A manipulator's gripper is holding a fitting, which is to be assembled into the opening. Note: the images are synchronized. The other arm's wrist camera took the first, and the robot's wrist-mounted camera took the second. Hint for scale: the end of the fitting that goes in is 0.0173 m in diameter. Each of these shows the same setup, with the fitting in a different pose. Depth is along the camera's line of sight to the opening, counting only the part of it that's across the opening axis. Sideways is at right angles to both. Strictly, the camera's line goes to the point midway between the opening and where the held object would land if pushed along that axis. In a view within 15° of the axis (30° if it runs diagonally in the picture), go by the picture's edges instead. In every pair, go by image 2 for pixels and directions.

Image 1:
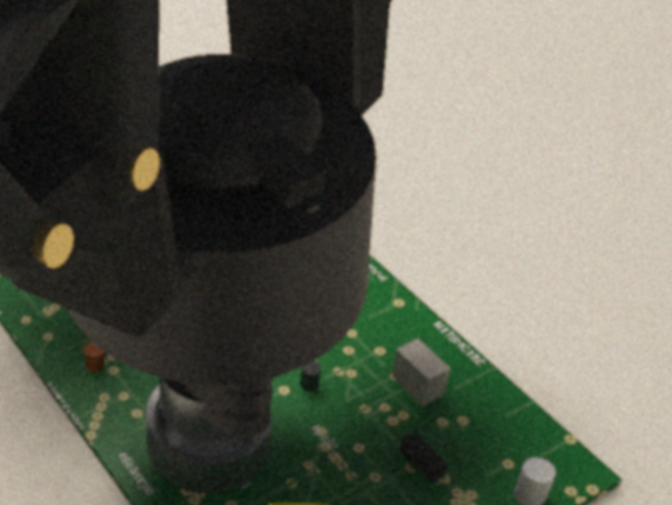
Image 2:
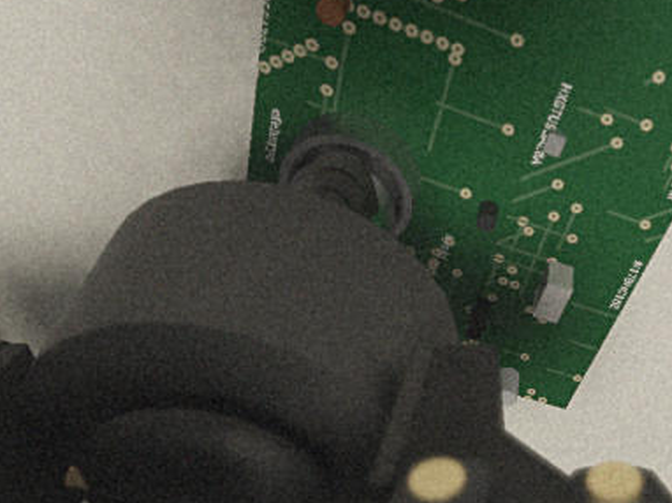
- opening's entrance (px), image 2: [346, 195]
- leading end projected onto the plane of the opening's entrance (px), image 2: [347, 195]

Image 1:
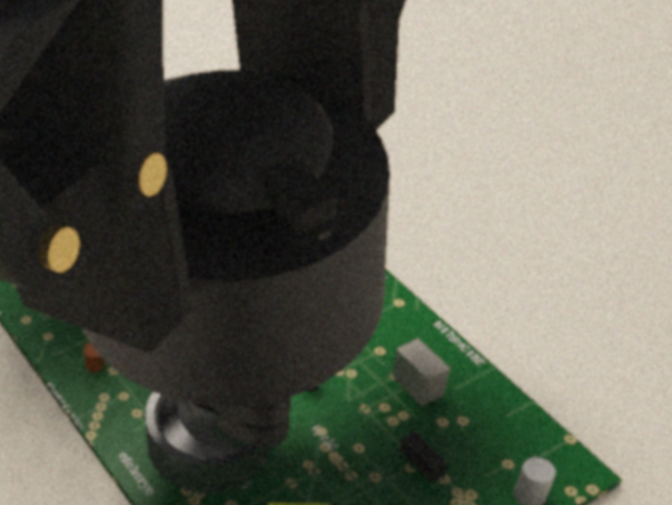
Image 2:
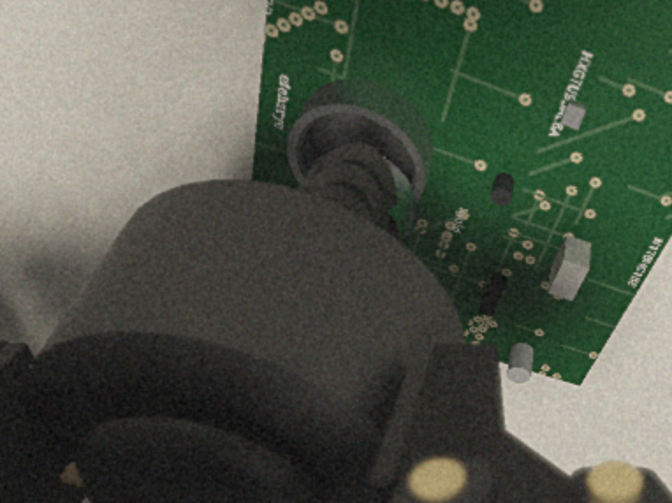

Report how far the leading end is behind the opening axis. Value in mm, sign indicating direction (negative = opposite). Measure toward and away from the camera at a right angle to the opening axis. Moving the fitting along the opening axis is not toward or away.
2.3
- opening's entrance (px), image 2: [356, 167]
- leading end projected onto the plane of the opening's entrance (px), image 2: [367, 184]
